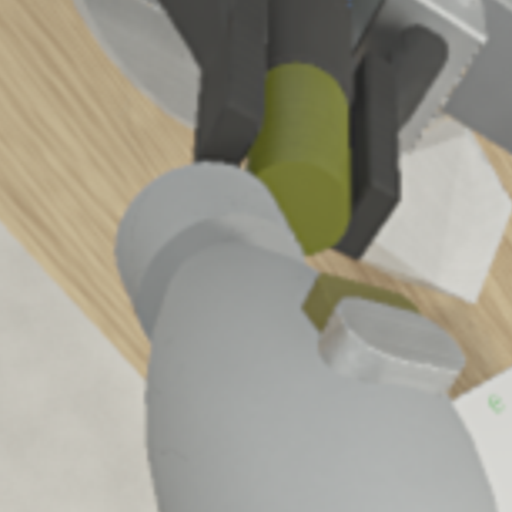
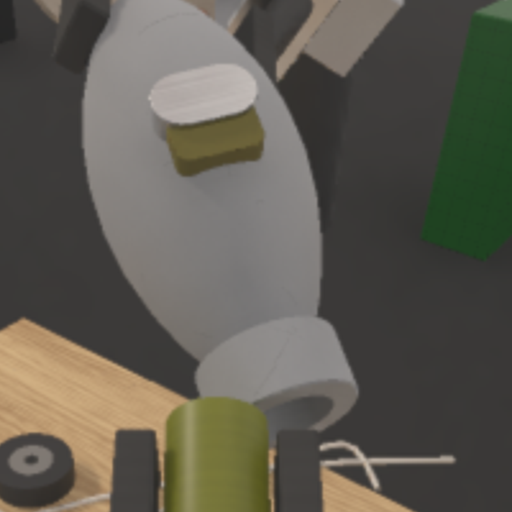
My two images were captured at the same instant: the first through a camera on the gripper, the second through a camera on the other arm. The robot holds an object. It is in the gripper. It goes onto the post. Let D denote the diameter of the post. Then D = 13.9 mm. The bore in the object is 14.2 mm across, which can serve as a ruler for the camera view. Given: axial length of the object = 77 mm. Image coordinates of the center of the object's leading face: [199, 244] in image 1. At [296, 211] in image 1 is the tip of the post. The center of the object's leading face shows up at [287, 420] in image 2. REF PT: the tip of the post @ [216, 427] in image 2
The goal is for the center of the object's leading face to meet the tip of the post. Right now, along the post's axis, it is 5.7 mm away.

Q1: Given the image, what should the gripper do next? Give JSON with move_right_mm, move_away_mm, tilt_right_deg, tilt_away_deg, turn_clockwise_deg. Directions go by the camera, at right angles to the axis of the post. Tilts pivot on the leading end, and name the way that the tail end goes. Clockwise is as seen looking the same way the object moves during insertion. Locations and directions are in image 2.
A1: {"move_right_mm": -10.0, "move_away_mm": -7.3, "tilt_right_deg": 17, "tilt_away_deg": 12, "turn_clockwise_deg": 0}
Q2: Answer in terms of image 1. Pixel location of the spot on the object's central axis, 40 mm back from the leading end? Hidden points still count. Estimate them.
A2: [307, 468]
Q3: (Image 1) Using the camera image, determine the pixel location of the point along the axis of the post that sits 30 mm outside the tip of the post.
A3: [293, 380]
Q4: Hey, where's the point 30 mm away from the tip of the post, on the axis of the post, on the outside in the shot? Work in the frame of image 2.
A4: [216, 263]
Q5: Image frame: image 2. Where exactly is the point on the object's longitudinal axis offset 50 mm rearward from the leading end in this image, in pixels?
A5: [187, 151]
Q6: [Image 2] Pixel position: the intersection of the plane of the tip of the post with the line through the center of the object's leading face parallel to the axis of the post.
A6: [289, 453]
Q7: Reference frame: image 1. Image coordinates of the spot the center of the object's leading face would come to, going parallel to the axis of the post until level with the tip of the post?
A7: [201, 214]
